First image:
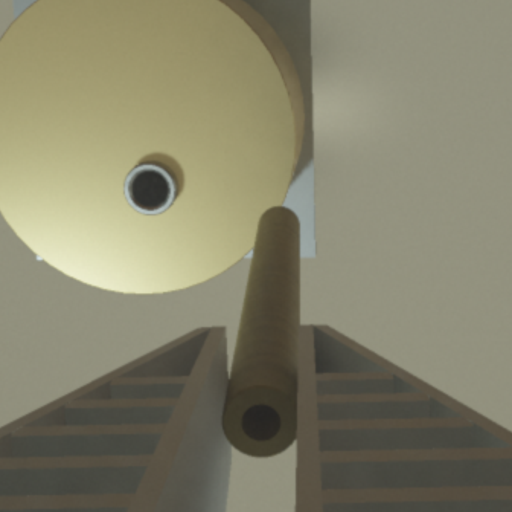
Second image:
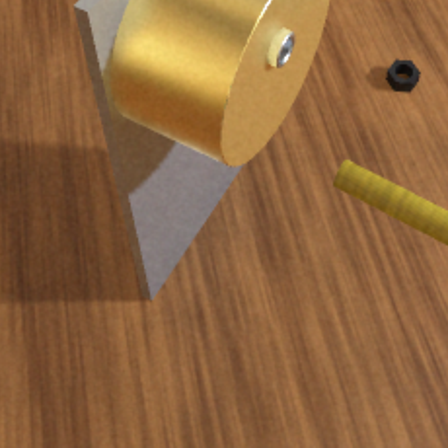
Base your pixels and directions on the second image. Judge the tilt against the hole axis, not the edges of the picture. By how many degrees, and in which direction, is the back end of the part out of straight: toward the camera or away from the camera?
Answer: 2°, toward the camera

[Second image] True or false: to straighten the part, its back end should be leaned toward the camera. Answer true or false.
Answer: false

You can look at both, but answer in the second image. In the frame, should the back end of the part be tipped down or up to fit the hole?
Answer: up

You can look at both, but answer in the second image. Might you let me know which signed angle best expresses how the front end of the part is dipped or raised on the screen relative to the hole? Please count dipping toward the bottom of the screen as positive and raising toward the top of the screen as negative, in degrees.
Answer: -3°

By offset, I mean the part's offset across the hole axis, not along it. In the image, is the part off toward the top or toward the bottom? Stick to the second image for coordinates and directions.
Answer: Bottom

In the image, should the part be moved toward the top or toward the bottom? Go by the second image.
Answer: Top

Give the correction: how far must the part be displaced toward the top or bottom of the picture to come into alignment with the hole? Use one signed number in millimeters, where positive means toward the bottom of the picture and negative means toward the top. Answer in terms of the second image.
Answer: -26.0 mm

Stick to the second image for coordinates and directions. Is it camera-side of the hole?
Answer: Yes.

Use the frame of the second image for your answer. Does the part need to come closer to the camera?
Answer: No.
